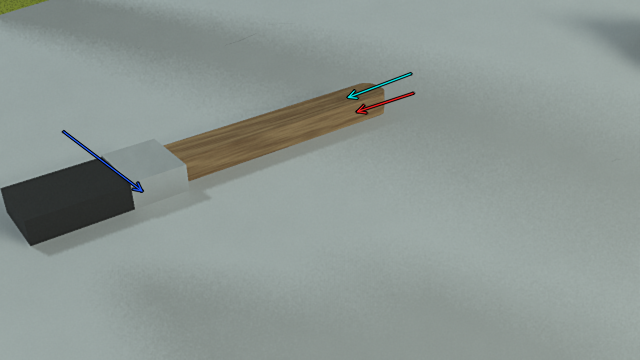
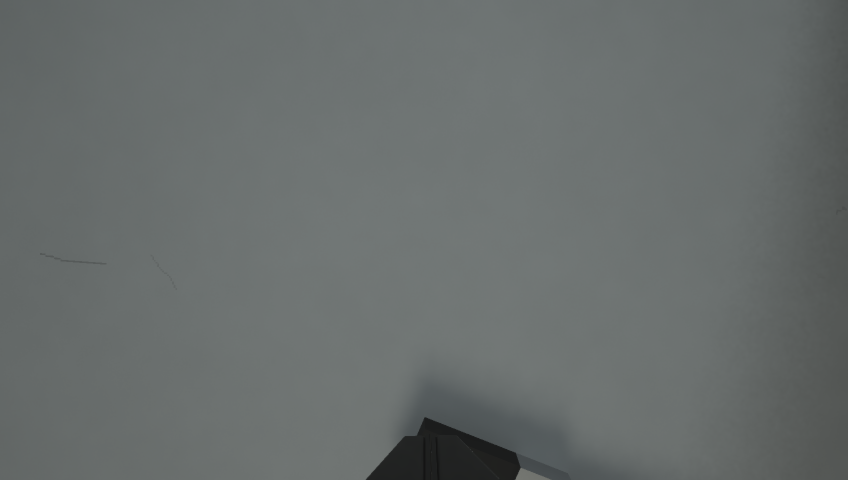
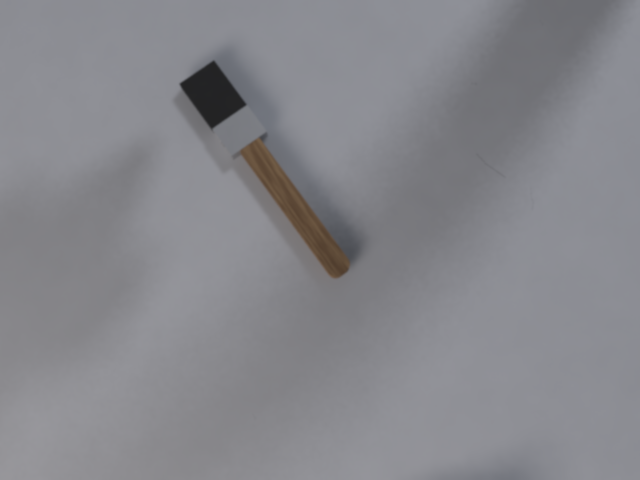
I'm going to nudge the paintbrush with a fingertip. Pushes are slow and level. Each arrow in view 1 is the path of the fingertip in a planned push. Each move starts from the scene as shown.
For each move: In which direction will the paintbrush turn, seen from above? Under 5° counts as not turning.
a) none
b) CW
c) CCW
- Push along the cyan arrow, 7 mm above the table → a
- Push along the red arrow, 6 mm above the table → a
